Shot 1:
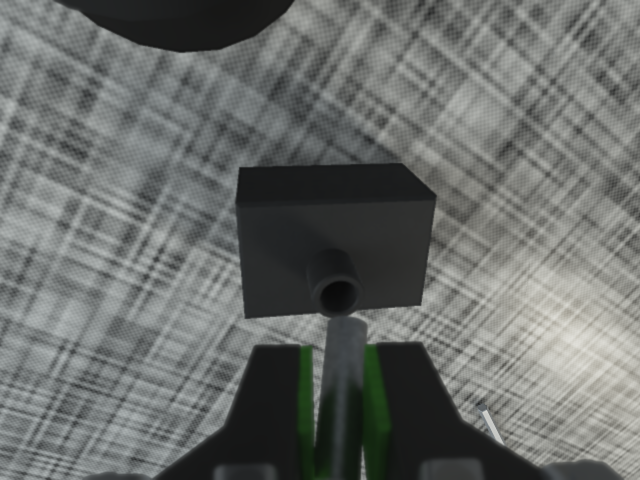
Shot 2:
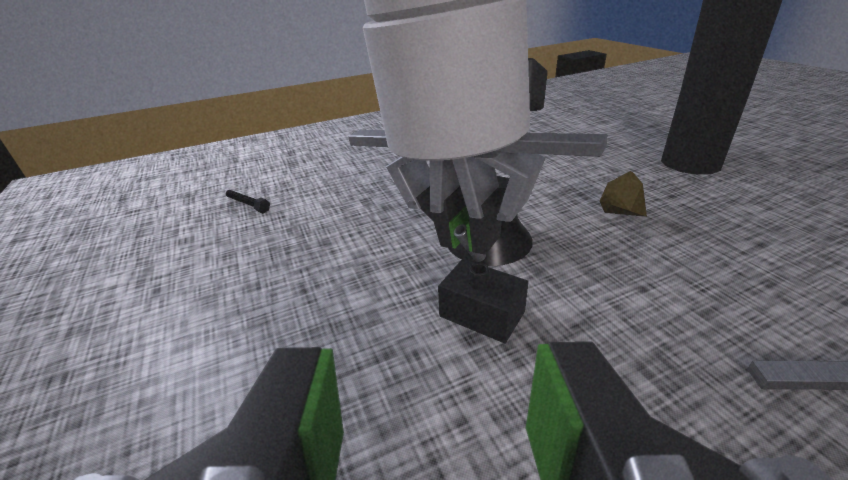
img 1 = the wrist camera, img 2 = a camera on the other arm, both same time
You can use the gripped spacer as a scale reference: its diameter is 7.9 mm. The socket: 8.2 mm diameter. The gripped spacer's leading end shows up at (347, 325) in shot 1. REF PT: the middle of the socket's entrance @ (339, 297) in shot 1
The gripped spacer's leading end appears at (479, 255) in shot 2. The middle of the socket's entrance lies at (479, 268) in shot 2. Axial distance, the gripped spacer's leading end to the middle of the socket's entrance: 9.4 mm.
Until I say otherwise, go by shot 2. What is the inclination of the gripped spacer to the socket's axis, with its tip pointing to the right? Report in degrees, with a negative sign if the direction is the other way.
23

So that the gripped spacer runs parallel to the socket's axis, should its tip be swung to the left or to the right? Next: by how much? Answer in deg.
Left, 23°

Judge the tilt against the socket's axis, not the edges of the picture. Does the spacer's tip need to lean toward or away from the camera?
It needs to lean toward the camera.

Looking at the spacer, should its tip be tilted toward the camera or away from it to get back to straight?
toward
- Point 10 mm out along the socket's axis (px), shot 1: (348, 326)
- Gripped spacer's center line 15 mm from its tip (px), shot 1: (341, 403)
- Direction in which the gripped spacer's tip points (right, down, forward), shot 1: [0.10, -0.80, 0.59]
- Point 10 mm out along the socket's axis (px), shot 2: (479, 254)
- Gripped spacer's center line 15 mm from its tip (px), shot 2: (469, 242)
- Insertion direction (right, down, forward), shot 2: [0.05, 0.82, 0.57]
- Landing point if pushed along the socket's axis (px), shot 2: (479, 268)
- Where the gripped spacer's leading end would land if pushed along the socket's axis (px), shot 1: (339, 298)
